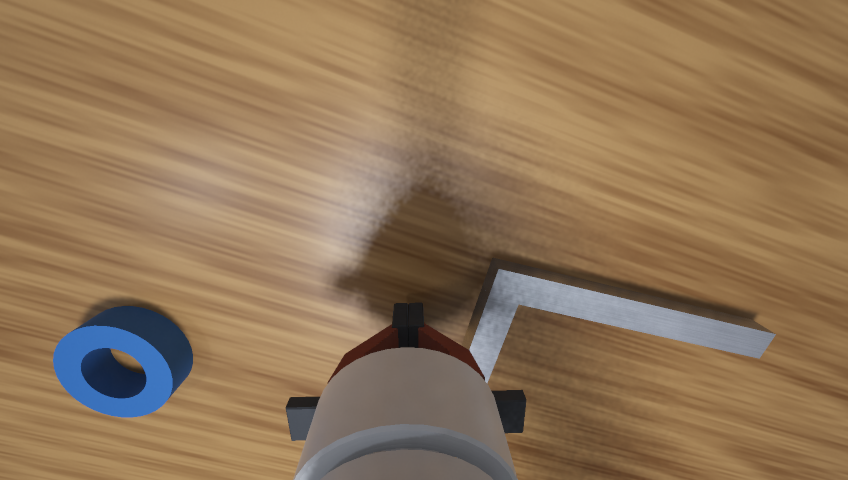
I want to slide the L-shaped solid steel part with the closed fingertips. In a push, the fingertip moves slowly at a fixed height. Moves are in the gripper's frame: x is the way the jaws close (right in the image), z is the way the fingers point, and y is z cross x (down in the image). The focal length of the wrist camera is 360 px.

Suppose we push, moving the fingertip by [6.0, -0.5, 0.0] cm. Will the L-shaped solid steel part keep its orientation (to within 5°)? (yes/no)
yes

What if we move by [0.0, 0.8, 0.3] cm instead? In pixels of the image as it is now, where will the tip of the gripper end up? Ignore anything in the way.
[409, 333]

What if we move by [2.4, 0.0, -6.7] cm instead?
[473, 424]

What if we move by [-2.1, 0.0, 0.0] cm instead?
[369, 325]

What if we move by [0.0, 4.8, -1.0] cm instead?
[411, 408]

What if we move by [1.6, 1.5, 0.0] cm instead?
[438, 346]

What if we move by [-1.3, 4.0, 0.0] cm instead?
[388, 385]
